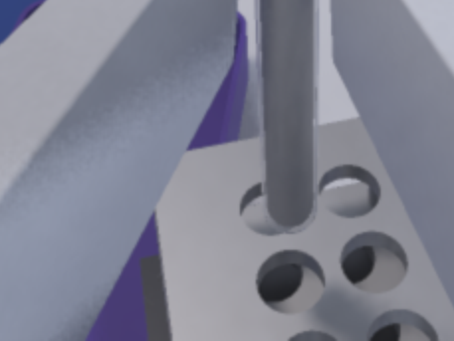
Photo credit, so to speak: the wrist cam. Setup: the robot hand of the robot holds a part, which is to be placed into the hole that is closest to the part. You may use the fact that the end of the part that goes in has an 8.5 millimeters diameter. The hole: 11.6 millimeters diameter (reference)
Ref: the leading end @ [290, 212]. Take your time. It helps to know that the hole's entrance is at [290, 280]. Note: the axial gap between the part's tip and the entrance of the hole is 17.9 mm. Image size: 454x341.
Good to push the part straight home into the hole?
Yes. It's lined up and straight, so guide it straight in.
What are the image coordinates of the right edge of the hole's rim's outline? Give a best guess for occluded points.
[325, 280]
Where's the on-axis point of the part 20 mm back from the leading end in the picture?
[288, 125]
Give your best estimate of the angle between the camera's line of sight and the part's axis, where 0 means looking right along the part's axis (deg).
36°
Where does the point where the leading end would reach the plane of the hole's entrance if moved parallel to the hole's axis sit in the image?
[290, 278]
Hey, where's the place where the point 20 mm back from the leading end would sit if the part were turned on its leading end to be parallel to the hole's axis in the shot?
[289, 125]
